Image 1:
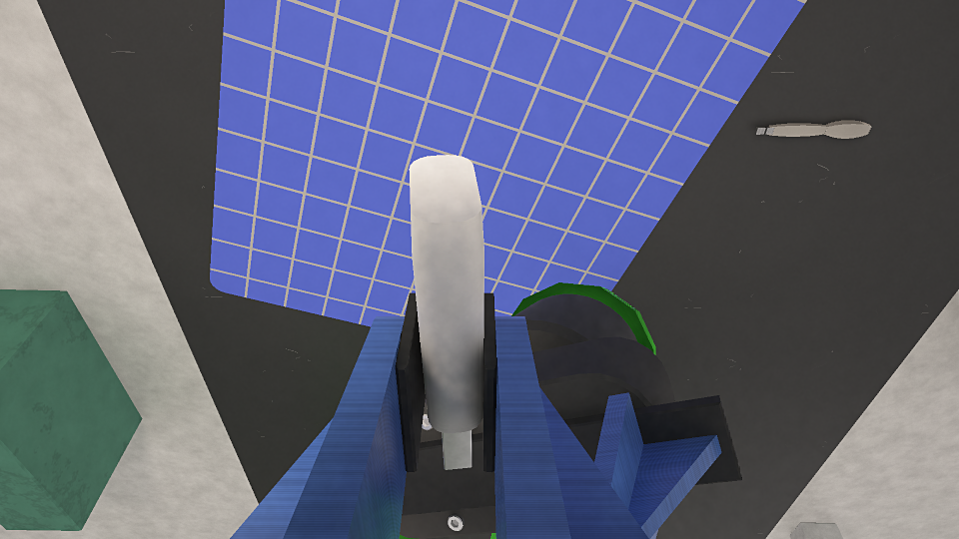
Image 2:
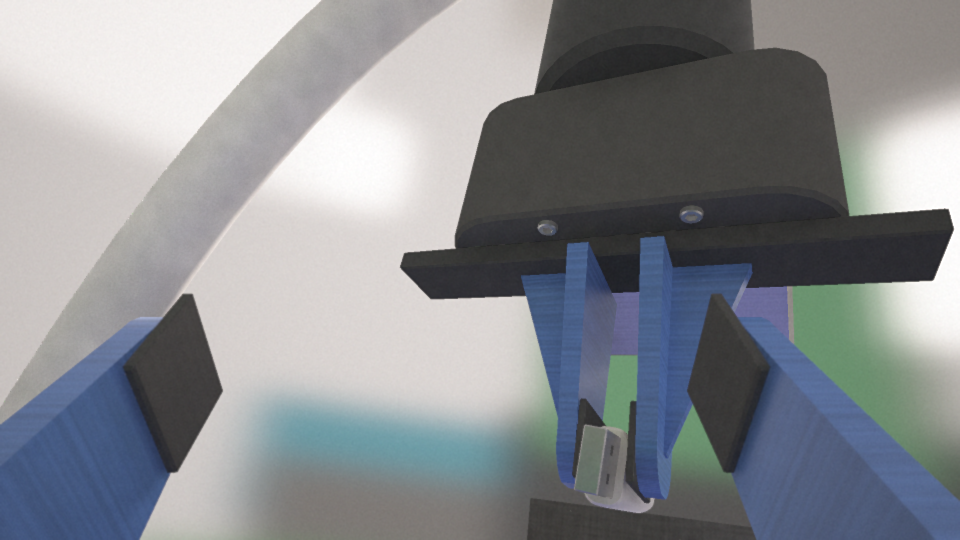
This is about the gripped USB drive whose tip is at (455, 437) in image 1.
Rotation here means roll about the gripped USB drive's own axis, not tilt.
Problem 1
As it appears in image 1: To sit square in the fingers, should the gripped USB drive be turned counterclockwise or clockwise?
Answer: clockwise
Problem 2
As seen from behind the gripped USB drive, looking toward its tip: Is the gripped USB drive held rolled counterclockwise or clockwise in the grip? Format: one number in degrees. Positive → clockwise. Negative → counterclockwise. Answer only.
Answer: -6
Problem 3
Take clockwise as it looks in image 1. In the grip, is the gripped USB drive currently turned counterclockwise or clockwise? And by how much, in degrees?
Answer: counterclockwise, 6 degrees
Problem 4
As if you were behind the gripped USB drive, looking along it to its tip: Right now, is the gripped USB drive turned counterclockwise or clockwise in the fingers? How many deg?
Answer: counterclockwise, 6 degrees
